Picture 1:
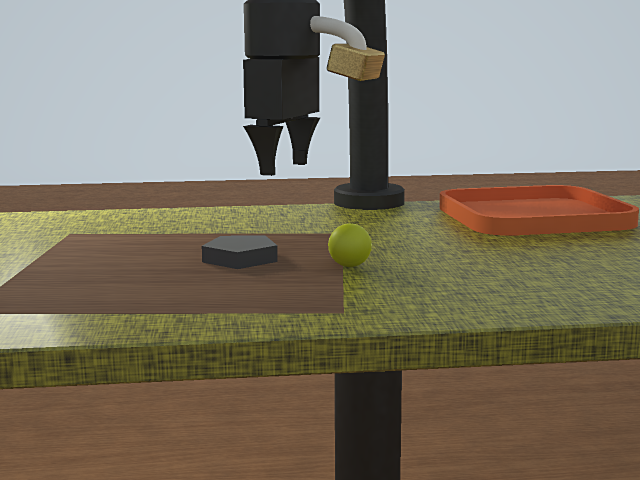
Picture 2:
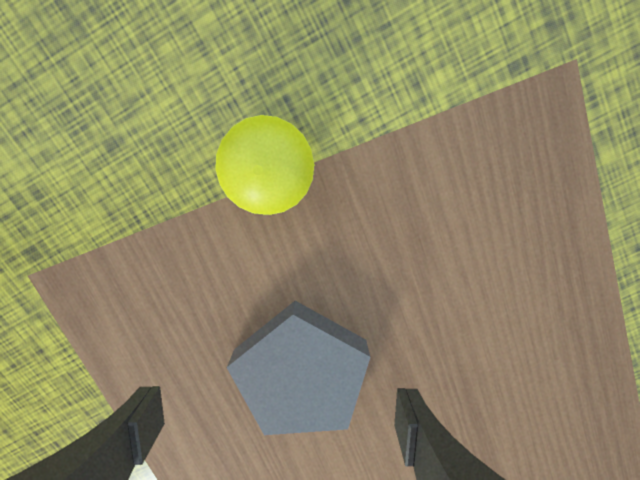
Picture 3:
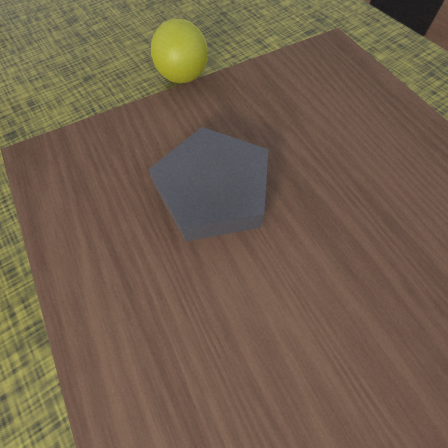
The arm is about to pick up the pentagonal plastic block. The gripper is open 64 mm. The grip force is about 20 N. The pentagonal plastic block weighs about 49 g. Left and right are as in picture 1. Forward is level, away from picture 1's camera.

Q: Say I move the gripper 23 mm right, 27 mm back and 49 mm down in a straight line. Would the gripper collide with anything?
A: No
